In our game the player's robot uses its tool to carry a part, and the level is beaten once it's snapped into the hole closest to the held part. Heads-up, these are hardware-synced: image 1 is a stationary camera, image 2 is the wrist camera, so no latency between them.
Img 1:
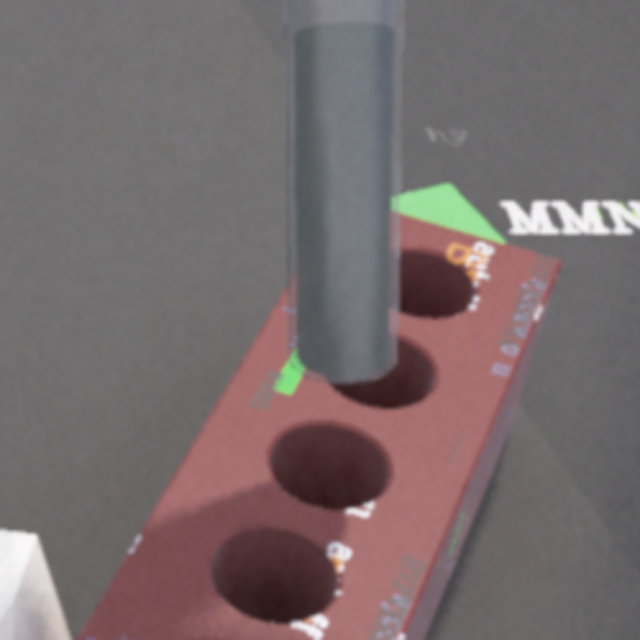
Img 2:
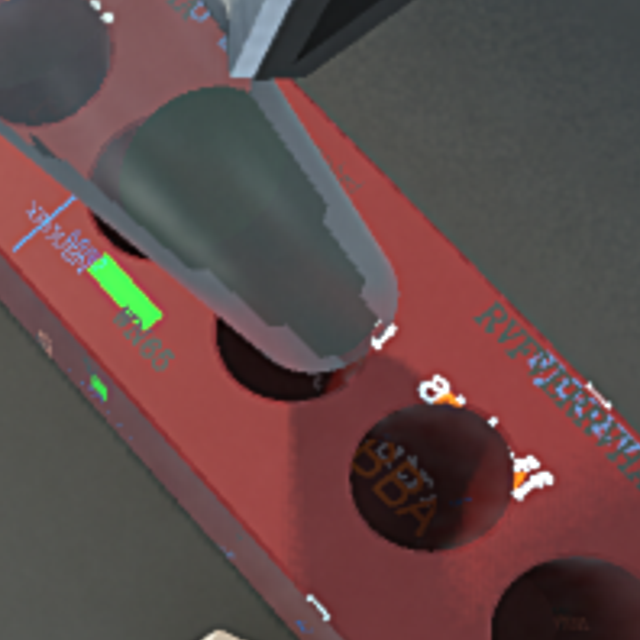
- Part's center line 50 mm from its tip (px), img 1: [343, 99]
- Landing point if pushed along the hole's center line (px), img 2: [294, 341]
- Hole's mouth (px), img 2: [294, 328]
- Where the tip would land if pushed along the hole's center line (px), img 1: [320, 466]
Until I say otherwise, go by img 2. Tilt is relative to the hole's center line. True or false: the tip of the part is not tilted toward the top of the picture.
True
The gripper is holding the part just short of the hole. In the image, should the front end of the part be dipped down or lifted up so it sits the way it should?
up
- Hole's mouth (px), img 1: [330, 463]
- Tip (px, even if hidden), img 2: [322, 304]
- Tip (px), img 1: [342, 364]
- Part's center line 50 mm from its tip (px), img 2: [229, 200]
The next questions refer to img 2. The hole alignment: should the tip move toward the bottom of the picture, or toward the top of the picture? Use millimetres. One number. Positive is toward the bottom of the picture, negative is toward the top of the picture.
-2
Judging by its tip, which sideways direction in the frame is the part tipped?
Right
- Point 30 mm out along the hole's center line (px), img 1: [354, 349]
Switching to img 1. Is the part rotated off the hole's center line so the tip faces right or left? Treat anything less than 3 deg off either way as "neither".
Right
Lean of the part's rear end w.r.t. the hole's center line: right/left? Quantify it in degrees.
Left, 11 deg
